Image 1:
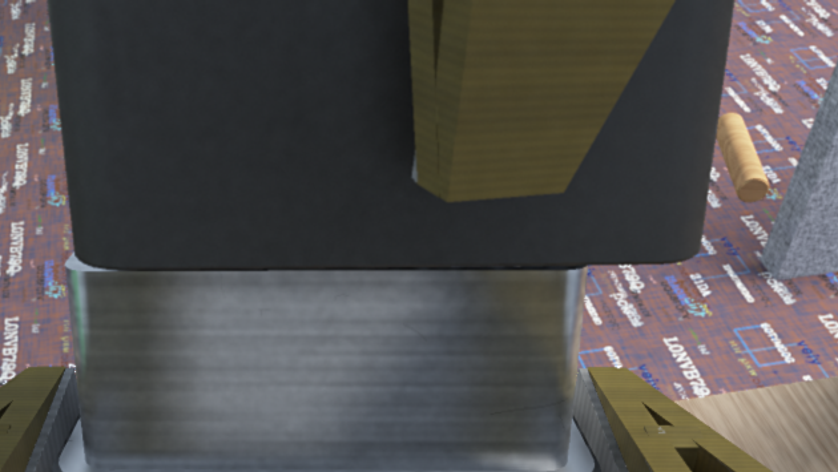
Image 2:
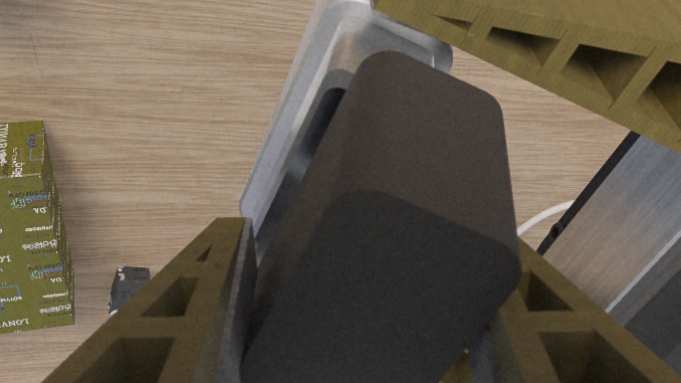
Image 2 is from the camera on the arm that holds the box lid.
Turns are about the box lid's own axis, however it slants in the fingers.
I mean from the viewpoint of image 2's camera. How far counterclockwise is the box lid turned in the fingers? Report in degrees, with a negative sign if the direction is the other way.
-25

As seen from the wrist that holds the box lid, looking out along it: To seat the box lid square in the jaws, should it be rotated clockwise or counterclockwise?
counterclockwise
